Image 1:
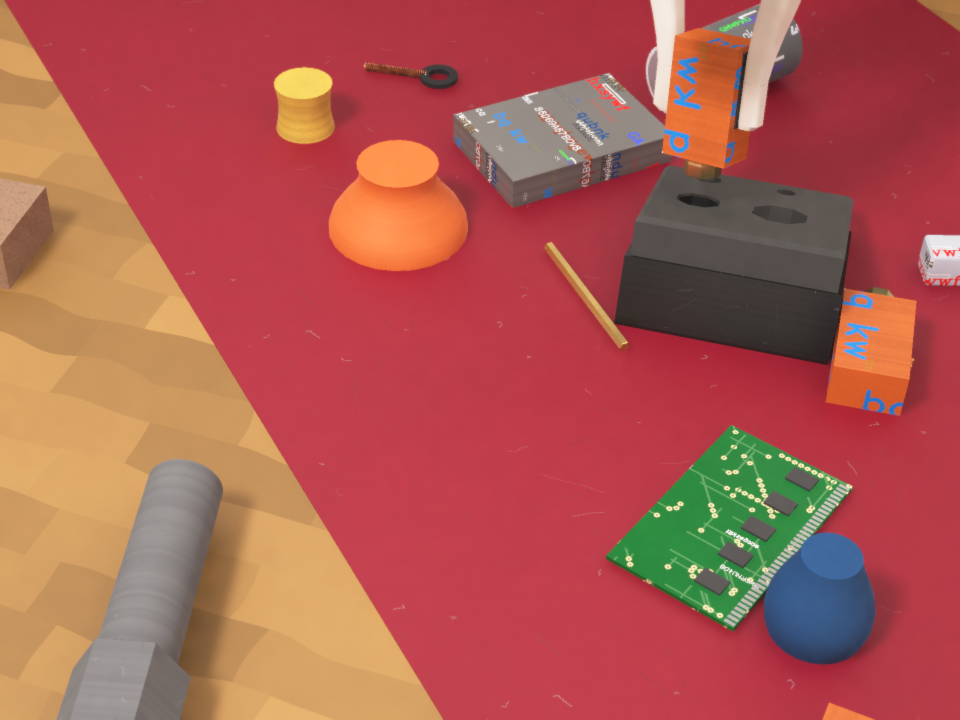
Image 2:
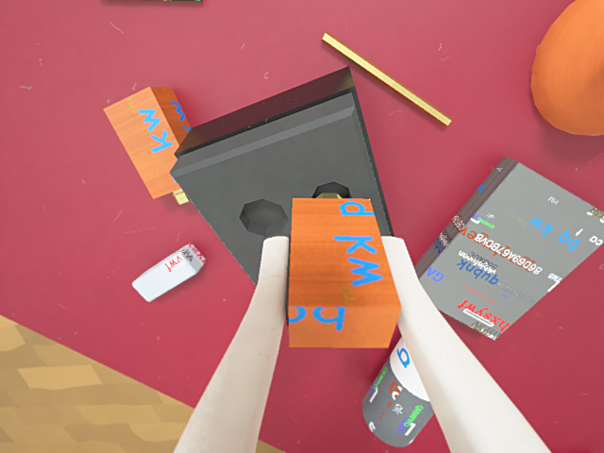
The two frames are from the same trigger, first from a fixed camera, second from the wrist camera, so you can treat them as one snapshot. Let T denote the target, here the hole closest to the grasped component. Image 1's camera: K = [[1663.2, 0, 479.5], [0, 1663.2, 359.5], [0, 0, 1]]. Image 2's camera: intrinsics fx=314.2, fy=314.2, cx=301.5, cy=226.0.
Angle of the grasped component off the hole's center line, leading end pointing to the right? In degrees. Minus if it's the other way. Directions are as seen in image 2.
-2
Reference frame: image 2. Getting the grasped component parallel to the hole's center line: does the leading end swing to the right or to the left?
Right
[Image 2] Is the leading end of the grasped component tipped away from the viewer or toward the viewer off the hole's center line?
Away
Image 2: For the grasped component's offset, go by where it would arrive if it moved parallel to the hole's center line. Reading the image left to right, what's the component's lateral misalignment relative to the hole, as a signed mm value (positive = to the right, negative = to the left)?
-1.5 mm
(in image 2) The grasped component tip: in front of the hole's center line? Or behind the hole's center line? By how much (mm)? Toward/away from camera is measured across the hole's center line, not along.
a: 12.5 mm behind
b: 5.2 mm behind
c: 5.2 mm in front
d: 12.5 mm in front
c
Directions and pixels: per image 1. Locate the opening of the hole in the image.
(698, 200)
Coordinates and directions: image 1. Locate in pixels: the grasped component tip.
(701, 174)
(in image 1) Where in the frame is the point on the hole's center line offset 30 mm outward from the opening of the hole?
(711, 121)
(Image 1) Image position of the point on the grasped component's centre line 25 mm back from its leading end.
(709, 107)
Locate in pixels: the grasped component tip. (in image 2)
(328, 207)
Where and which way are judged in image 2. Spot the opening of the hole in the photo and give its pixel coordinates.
(331, 199)
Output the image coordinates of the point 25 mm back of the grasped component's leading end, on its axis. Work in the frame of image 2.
(333, 255)
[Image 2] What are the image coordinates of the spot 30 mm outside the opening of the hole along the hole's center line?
(335, 253)
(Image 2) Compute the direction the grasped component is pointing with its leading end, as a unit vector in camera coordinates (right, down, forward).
[0.00, -0.63, 0.78]
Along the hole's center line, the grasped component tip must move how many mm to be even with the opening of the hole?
11.5 mm
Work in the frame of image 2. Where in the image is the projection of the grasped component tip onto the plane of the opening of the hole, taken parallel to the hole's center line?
(327, 188)
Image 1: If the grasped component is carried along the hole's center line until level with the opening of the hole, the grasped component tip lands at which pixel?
(696, 204)
